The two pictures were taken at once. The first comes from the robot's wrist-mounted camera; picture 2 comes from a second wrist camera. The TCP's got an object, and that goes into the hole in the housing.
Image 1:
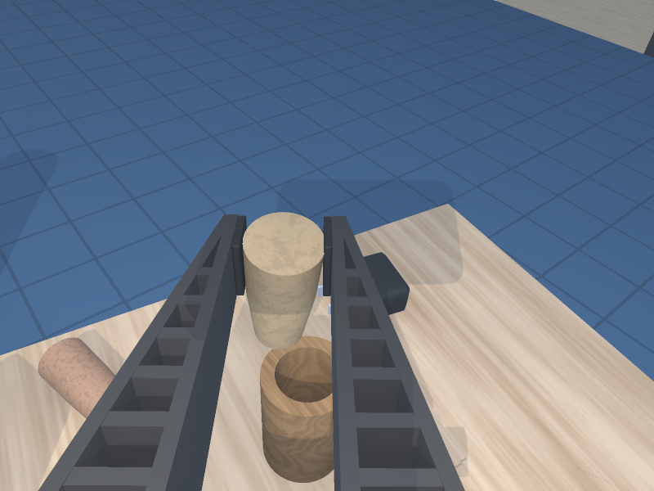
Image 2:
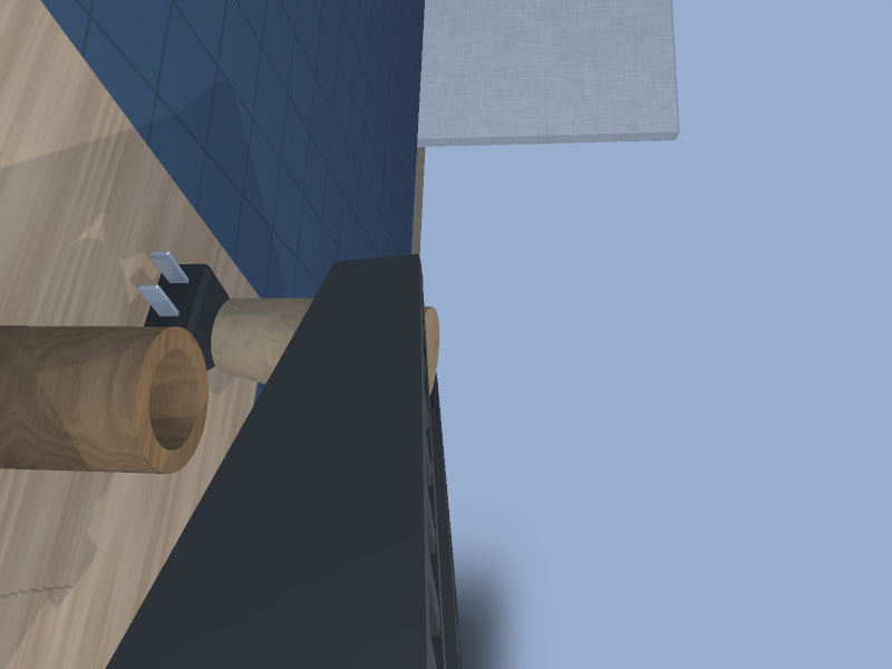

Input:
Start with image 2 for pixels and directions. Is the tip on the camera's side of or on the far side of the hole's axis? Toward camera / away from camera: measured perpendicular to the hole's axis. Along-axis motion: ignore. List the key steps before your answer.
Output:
Image 2: tip at (231, 335), hole at (175, 399)
Image 1: tip at (278, 327), hole at (307, 373)
Let g be the gap along the axis, d the offset away from image 2's camera, and s the offset downward in image 2
s ≈ -14.2 mm
In image 2 it looks 10.7 mm out along the axis: 0.89 g + 0.46 d + 0.02 s = 10.7
In image 1 it looks -10.5 mm across the axis (right is positive): 0.61 d + 0.79 s = -10.5
Solving: g = 11.7 mm, d = 1.2 mm
So: Far side
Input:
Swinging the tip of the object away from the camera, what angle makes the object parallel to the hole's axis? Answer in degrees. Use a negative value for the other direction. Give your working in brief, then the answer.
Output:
Tip at (231, 335)
10 mm back along its center line: (272, 341)
If it were straight, that would be at (274, 336)
The difference has a component of 1.2 px towards the camera
At about 1.64 px/mm, that's 1.2 / 1.64 = 0.7 mm
Its rear end leans asin(0.7 / 10) = 4° that way, so its tip points away from the camera
So: -4
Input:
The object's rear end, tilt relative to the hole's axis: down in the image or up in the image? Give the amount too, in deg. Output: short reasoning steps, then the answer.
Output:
Tip at (231, 335)
10 mm back along its center line: (272, 341)
If it were straight, that would be at (274, 336)
The difference has a component of 5.4 px down in the image
At about 4.57 px/mm, that's 5.4 / 4.57 = 1.2 mm
Its rear end leans asin(1.2 / 10) = 7° that way, so its tip points up in the image
So: 7 deg down
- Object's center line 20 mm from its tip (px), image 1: (281, 293)
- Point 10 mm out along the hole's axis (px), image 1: (308, 355)
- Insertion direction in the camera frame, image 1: [-0.06, 0.75, 0.66]
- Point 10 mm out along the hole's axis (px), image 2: (219, 400)
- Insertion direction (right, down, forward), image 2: [-0.99, -0.01, 0.12]
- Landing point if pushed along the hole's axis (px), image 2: (180, 335)
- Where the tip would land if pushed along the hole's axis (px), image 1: (279, 348)
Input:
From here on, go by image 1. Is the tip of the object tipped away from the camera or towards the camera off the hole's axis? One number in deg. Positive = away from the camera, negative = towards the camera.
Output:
8
